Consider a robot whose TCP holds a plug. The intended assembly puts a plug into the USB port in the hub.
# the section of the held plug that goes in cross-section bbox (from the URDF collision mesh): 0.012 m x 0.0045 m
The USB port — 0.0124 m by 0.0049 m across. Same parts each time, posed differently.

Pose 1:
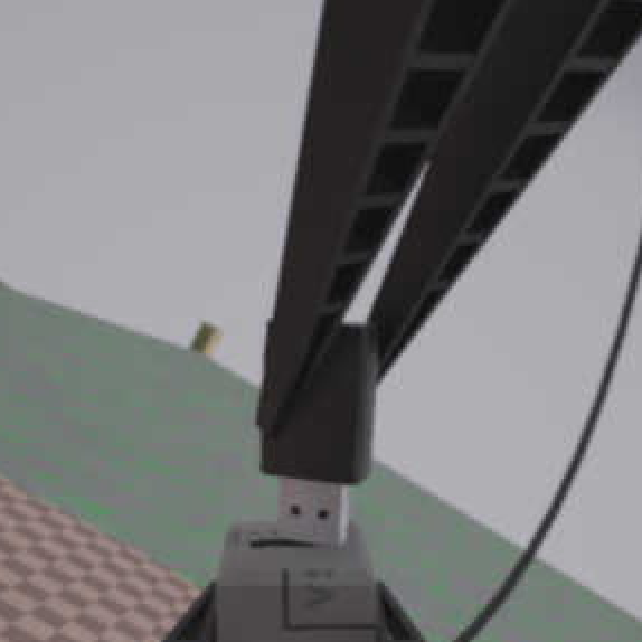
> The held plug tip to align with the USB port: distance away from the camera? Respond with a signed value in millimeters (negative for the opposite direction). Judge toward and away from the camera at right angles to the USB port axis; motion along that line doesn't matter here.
1.0
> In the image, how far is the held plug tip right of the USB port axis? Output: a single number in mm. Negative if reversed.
5.4
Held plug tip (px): [312, 539]

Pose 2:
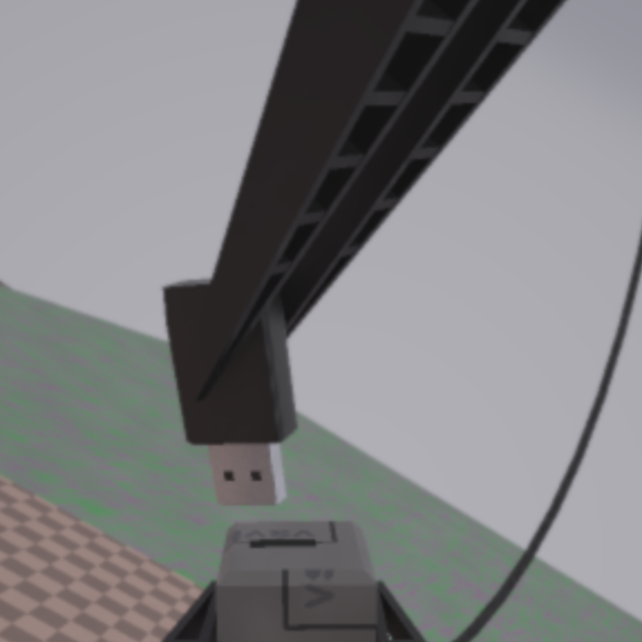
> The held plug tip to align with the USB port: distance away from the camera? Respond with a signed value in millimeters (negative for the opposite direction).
0.1
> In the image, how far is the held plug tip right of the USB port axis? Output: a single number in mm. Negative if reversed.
-5.5
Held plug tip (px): [251, 501]

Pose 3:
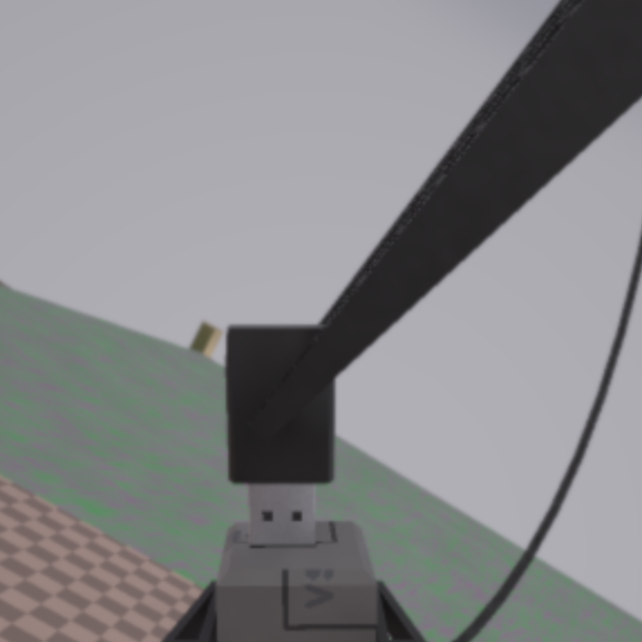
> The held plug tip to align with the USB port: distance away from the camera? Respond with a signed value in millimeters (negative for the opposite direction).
0.0
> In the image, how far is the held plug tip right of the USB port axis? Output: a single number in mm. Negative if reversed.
0.0
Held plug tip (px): [282, 542]

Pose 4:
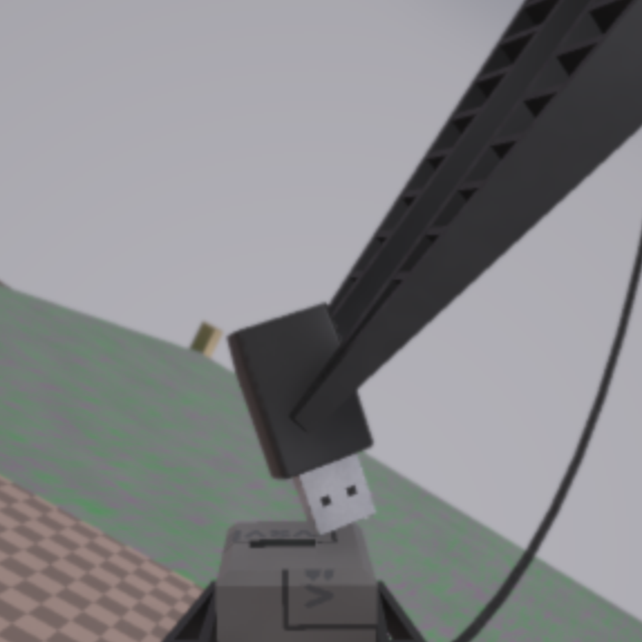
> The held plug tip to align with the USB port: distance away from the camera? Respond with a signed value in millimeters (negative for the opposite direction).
-1.7
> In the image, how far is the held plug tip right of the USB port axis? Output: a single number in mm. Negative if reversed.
11.4
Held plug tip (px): [344, 524]

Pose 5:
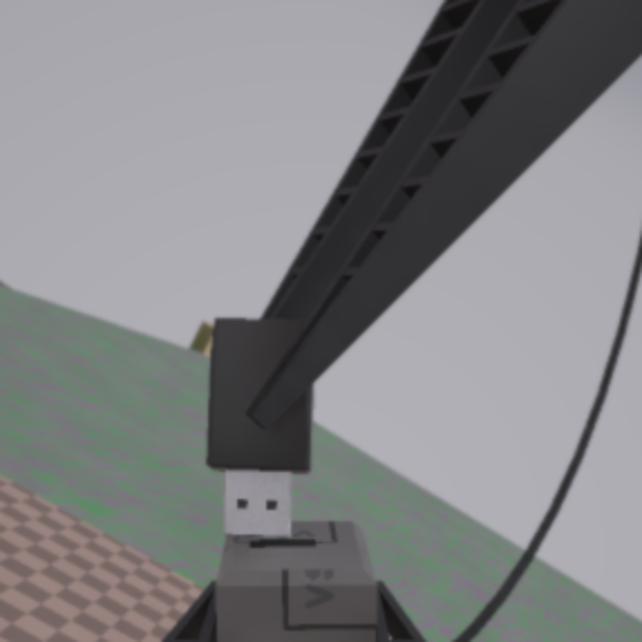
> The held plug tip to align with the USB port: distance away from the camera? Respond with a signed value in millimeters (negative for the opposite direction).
0.5
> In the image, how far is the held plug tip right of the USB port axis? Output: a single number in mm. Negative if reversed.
-4.7
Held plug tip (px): [257, 536]

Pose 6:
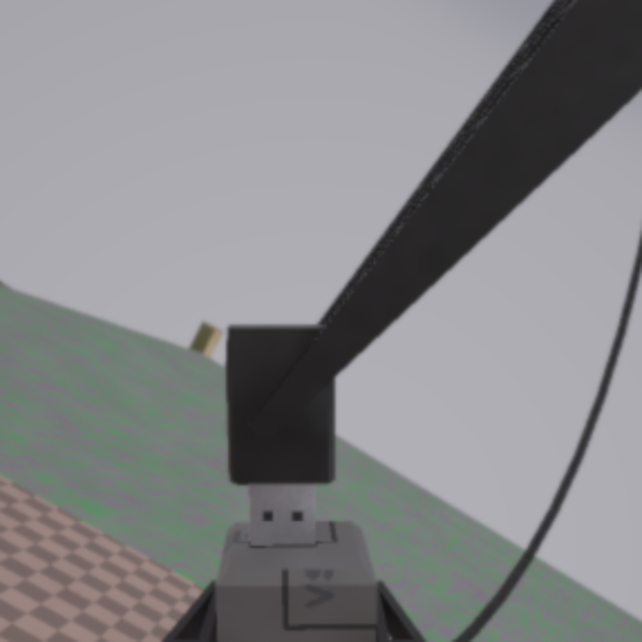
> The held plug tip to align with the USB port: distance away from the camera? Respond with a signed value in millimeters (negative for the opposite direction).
0.1
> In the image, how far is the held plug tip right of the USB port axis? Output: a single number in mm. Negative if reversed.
0.1
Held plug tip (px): [283, 542]
